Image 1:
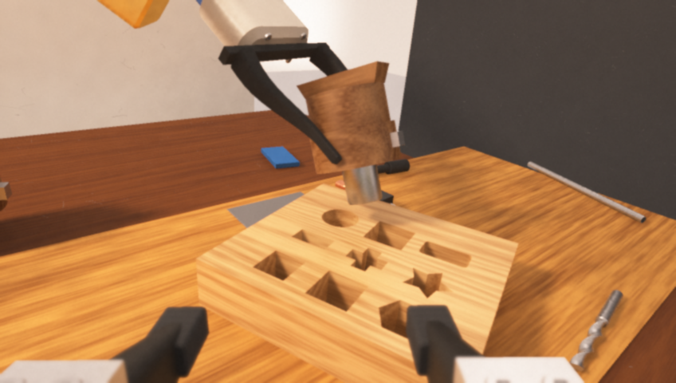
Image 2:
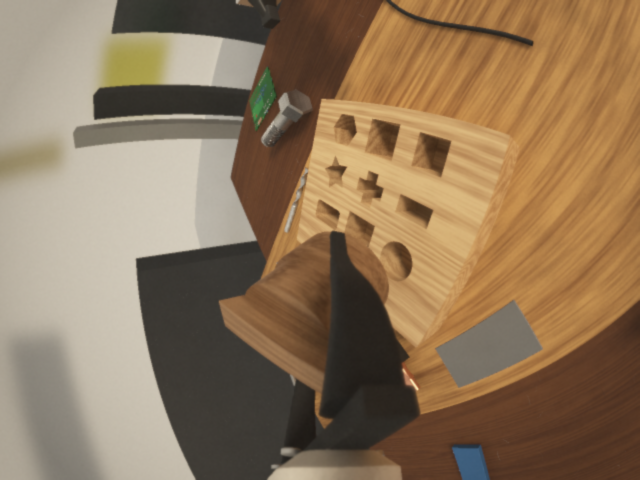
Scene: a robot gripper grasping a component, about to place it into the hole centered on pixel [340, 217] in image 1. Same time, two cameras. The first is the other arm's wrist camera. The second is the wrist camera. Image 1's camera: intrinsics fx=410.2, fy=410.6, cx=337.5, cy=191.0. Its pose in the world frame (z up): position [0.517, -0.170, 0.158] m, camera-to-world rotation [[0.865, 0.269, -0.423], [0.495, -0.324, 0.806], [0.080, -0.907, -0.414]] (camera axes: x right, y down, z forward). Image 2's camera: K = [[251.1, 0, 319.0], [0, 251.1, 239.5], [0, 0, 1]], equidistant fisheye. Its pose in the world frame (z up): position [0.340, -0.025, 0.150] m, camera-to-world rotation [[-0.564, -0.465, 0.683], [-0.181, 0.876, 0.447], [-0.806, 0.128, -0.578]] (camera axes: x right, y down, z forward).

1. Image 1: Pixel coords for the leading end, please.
x=365, y=201

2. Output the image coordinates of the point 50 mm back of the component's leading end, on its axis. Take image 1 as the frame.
x=350, y=122

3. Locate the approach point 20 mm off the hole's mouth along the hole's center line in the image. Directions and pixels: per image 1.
x=342, y=190

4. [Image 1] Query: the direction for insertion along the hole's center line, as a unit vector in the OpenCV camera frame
[-0.08, 0.91, 0.41]

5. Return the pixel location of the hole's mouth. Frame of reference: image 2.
x=395, y=261

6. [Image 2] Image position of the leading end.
x=359, y=258

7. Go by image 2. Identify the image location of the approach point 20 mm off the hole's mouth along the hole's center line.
x=373, y=268

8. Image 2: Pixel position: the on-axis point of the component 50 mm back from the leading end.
x=312, y=308

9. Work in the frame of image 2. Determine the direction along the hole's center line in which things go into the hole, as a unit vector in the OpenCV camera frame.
[0.81, -0.13, 0.58]

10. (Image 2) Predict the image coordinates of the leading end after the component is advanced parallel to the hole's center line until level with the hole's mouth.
x=376, y=253

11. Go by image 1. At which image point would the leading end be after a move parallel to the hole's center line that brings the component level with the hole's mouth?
x=362, y=222

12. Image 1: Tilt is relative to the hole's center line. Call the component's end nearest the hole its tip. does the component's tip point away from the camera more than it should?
no

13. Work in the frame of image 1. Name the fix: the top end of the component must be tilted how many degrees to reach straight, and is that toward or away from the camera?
17 degrees toward the camera

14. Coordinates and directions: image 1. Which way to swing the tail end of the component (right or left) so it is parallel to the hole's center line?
right

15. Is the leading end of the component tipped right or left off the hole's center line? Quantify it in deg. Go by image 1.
right, 17°

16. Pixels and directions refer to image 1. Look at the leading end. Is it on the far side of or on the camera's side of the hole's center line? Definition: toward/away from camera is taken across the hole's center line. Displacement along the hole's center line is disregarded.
camera's side

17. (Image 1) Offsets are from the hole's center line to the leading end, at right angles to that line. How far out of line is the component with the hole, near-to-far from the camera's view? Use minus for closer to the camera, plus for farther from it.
-3 mm
